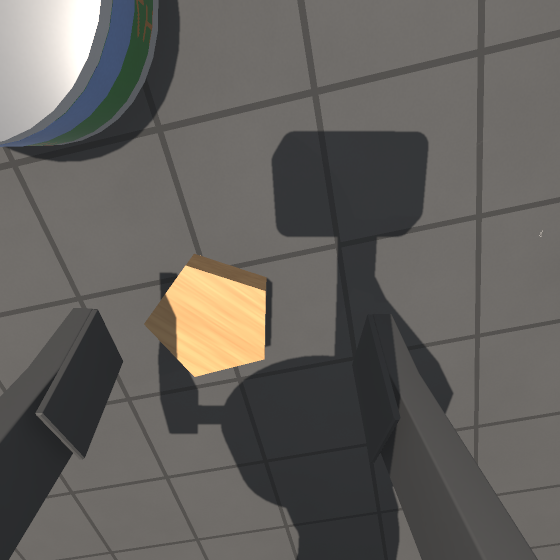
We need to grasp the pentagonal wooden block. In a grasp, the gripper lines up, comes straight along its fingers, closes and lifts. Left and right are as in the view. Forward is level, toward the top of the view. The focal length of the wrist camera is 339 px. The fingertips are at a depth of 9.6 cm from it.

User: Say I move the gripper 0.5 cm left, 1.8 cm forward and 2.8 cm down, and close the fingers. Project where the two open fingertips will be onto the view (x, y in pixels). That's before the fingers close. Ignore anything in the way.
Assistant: (125, 246) and (331, 251)

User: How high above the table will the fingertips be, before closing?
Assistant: 1.2 cm

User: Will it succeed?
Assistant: No.

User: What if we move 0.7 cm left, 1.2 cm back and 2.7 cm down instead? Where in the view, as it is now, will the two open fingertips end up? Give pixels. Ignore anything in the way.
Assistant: (133, 325) and (321, 328)

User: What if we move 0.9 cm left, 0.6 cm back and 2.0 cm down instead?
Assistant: (115, 320) and (319, 323)

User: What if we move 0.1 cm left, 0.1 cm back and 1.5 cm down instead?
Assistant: (130, 313) and (345, 317)

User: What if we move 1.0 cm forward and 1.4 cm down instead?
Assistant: (125, 284) and (351, 288)

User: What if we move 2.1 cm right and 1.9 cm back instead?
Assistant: (192, 391) and (419, 394)

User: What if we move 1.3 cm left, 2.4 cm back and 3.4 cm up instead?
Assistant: (2, 517) and (325, 519)

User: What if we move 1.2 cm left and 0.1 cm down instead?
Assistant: (72, 335) and (318, 340)
